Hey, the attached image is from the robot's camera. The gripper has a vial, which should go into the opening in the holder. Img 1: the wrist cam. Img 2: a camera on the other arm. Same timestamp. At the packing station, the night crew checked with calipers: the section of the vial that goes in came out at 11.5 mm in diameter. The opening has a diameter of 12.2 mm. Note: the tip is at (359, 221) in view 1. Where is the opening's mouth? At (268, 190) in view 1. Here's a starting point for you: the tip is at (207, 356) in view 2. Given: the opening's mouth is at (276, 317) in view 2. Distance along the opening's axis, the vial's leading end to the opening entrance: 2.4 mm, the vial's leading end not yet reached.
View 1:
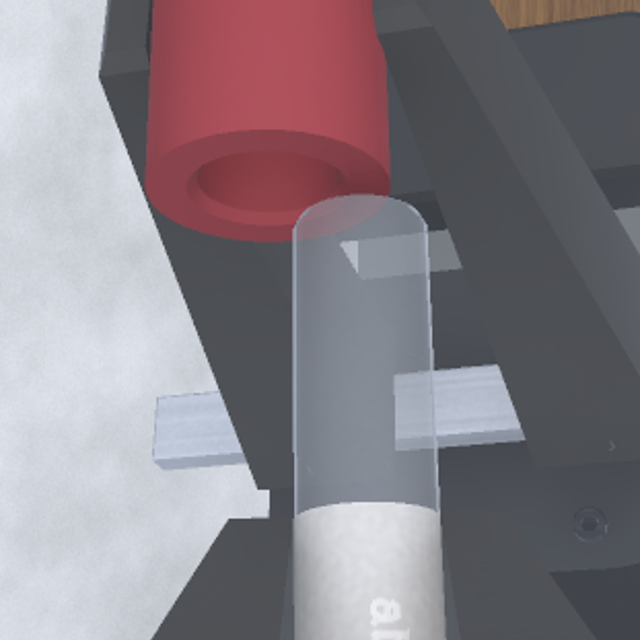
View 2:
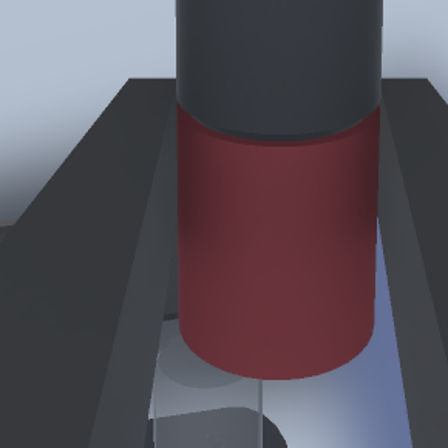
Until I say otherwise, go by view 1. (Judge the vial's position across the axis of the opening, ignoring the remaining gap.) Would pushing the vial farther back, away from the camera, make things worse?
Yes

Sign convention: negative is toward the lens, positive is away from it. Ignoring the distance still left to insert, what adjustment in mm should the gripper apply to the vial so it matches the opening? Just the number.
-1.4

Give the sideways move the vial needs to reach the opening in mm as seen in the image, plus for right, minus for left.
-7.8 mm

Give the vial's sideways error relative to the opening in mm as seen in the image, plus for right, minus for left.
+7.8 mm
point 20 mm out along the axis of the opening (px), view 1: (267, 414)
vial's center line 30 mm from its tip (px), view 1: (368, 573)
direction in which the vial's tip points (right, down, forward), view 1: [-0.02, -0.92, 0.40]
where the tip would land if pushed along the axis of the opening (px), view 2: (207, 336)
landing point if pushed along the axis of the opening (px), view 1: (359, 196)

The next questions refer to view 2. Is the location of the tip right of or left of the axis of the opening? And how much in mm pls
left, 7.3 mm

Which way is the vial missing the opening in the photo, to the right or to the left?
It's missing it to the left.
